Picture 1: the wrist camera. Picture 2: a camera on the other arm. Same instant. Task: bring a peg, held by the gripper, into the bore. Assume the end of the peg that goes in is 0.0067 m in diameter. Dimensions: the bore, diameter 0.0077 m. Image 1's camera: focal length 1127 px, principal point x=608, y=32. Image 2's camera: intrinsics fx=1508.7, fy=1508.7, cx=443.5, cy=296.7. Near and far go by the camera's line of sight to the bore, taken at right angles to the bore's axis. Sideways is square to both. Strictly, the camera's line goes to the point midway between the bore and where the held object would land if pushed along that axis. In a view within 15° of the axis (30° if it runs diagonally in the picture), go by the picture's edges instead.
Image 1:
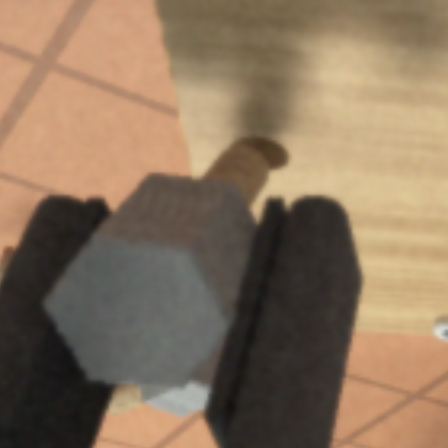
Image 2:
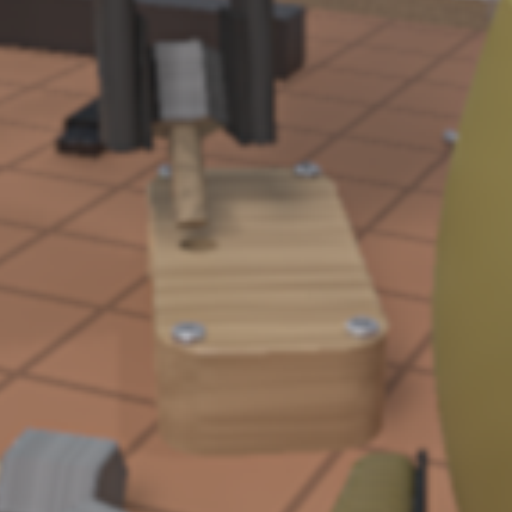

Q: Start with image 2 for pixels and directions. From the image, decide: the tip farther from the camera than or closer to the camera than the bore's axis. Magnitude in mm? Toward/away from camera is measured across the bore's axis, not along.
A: farther, 1.7 mm
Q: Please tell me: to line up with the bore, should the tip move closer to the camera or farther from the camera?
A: closer
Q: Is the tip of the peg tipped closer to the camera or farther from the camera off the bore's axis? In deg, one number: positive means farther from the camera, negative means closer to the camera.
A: -33
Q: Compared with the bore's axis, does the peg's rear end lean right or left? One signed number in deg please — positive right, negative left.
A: -4
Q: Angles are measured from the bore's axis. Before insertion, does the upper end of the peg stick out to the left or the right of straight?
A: left
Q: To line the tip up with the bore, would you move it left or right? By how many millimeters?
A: right, 1.3 mm
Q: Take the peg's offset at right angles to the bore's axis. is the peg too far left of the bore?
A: yes
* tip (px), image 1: x=242, y=170
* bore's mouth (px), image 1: x=259, y=154
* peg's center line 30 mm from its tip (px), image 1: x=157, y=287
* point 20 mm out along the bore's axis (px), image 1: x=224, y=295
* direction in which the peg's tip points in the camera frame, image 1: [-0.03, -0.27, 0.96]
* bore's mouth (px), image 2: x=198, y=245
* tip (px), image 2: x=191, y=224
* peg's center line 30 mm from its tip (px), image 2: x=179, y=80
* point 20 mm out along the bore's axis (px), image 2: x=197, y=150
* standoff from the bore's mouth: 3.8 mm
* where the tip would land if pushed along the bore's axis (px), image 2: x=192, y=241
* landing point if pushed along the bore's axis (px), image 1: x=248, y=145
